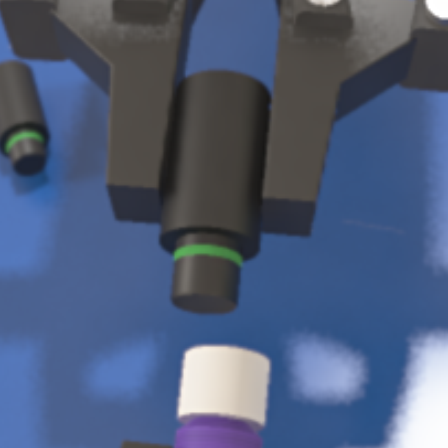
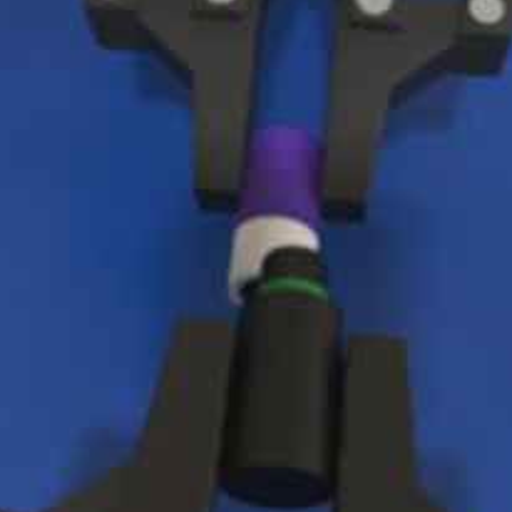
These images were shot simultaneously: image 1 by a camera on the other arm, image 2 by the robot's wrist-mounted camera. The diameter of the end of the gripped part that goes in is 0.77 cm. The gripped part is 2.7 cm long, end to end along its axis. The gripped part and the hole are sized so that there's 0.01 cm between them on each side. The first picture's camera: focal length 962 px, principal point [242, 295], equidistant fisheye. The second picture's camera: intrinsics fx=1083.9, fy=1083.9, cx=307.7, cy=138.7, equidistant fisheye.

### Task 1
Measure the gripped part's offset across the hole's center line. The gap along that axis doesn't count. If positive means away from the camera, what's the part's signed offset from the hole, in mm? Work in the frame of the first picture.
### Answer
-12 mm

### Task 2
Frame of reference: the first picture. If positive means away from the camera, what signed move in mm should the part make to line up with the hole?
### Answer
+12 mm

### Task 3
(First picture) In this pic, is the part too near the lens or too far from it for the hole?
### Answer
Too near

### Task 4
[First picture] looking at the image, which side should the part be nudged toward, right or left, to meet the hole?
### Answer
right
